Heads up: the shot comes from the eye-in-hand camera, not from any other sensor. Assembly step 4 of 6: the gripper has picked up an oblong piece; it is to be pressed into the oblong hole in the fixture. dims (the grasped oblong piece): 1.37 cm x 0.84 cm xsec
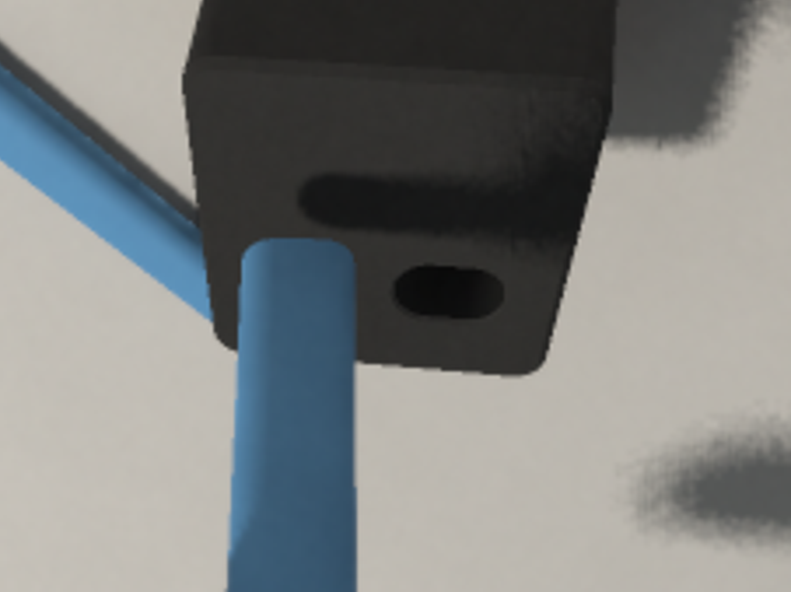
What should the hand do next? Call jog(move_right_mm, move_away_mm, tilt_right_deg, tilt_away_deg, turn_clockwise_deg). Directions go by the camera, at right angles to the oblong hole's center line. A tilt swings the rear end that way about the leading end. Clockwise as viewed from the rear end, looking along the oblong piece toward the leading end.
jog(19.7, 12.8, -7, 1, -3)
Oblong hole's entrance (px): (448, 295)
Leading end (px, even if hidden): (298, 262)
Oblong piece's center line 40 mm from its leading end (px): (292, 545)
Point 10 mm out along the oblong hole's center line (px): (442, 354)
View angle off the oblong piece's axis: 45 degrees
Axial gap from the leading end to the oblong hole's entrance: 10.1 mm
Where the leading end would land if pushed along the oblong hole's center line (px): (309, 201)
